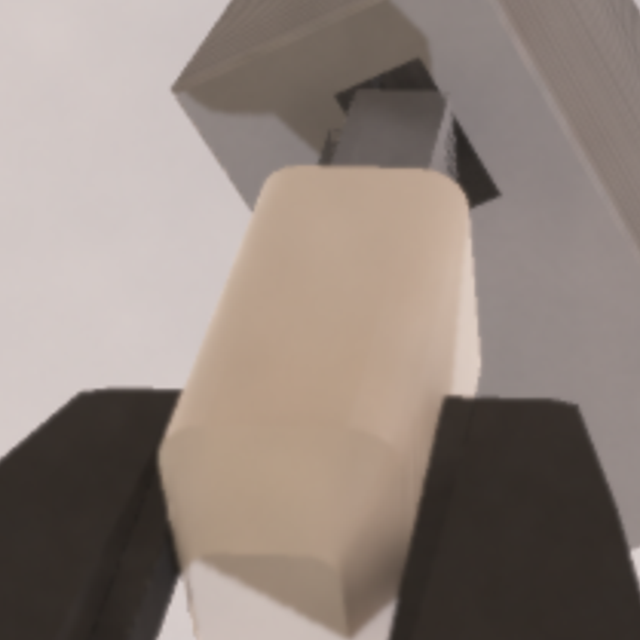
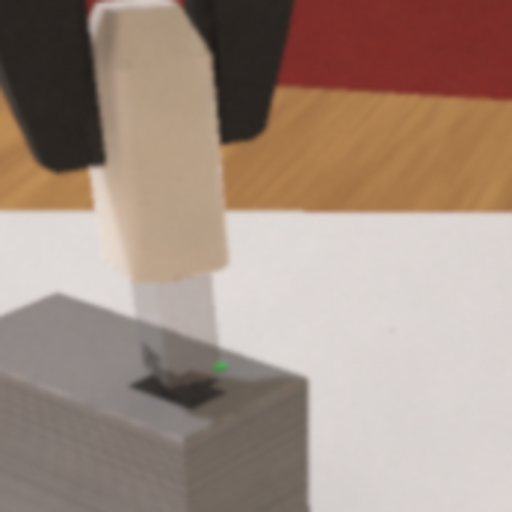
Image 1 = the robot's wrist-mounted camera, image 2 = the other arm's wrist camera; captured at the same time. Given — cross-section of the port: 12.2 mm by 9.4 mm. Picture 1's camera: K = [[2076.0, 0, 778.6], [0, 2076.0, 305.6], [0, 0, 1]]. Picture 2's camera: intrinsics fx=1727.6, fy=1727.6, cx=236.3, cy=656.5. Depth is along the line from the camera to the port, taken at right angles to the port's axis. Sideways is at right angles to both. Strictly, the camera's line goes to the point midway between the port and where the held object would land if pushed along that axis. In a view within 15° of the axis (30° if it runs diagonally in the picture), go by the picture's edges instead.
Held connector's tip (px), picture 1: (410, 158)
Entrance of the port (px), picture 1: (418, 146)
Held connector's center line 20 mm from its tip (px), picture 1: (362, 324)
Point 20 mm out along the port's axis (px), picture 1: (363, 278)
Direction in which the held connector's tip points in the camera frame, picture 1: [0.01, -0.59, 0.81]
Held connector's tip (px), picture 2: (177, 372)
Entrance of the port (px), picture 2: (176, 389)
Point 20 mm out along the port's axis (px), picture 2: (168, 248)
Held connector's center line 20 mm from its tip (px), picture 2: (160, 225)
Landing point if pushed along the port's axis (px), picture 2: (178, 389)
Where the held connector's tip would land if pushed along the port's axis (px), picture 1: (417, 142)
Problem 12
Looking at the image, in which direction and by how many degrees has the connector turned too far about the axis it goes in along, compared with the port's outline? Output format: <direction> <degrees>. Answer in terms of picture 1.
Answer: clockwise 26.7
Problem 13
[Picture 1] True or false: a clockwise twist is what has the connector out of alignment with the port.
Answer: True
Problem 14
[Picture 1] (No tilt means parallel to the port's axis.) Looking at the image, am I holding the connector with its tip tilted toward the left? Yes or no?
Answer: Yes
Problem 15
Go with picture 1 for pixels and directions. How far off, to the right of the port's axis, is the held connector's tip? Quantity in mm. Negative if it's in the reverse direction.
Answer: -0.2
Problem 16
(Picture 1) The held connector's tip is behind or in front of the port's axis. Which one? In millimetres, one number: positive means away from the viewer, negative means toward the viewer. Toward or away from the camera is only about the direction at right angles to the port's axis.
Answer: -0.2
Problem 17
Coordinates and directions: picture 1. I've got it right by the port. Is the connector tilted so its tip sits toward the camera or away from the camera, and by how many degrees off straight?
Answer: Tip toward the camera, 5.5°
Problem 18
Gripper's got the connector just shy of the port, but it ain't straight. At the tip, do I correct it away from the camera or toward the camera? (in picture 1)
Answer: Away
